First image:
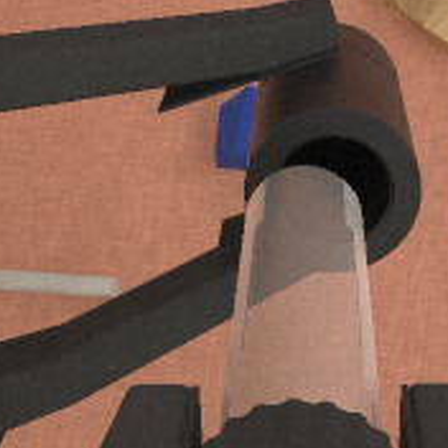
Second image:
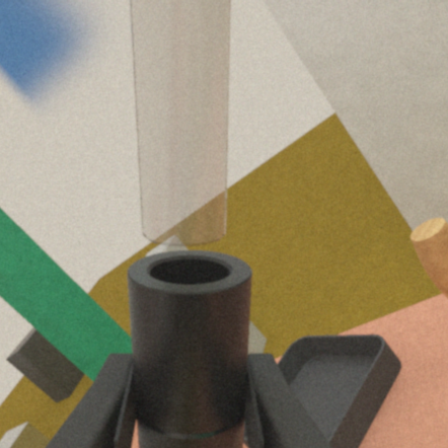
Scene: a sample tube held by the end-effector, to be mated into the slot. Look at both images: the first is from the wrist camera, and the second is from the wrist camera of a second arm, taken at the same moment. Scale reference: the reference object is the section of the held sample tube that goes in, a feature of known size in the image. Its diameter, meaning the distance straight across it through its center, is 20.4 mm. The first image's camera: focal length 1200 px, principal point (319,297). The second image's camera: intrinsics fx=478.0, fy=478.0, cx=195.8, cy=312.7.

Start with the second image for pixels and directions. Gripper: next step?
Shift the sample tube 1 mm right and 5 mm farther from the camera. Then push it straight in.
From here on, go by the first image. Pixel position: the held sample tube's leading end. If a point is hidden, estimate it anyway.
(304,218)
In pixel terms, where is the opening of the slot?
(333,193)
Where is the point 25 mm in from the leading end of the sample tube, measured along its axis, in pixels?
(303,279)
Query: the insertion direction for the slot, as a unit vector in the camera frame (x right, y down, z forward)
[-0.01, -0.45, 0.89]
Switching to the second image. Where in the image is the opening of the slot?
(189,268)
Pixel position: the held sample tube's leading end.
(184,235)
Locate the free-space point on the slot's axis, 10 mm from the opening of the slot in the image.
(189,231)
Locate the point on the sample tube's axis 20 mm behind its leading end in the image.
(182,149)
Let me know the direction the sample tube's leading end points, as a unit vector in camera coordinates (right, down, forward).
[0.00, 0.91, 0.42]
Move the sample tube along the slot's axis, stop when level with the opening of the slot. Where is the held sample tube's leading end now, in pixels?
(184,275)
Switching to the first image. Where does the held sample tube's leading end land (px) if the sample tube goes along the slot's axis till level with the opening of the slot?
(304,196)
